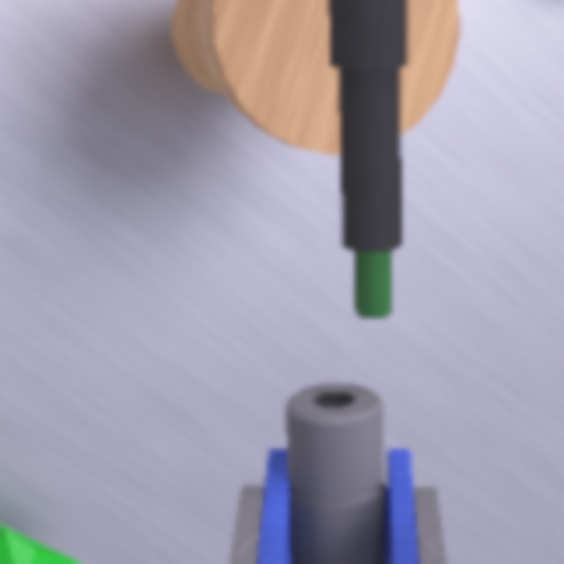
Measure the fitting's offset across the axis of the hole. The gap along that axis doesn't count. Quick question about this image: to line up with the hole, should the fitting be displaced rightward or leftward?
It should be displaced leftward.
